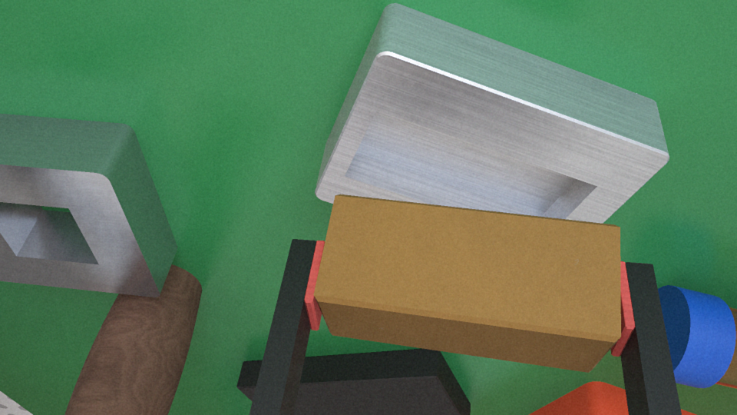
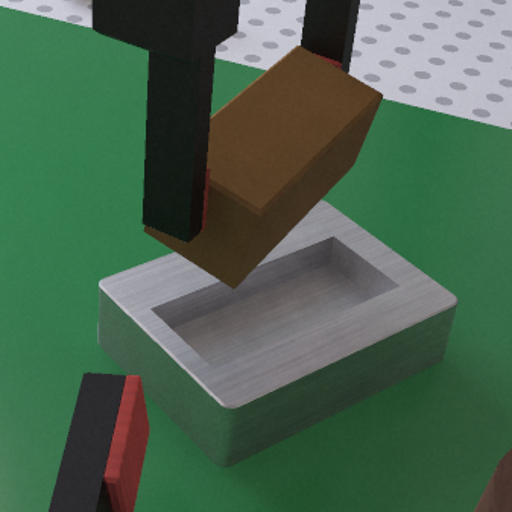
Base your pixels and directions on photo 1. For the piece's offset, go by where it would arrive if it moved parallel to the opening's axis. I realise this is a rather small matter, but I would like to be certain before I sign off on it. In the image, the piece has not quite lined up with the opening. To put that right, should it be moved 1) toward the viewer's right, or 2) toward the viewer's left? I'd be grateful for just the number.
2

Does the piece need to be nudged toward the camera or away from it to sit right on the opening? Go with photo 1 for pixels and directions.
Away from it

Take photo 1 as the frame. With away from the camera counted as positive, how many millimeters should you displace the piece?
9.2 mm

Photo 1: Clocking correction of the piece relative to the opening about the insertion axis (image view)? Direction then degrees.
CW 22 deg

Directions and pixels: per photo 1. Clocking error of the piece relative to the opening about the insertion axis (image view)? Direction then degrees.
CCW 22 deg

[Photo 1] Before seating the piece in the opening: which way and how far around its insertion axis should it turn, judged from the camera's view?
clockwise 22°

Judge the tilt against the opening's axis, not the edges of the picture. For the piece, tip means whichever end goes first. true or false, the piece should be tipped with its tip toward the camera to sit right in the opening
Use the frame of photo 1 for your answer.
false

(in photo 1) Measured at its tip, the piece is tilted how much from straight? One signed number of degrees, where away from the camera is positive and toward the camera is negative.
-13°

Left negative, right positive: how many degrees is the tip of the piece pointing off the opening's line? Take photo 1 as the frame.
4°
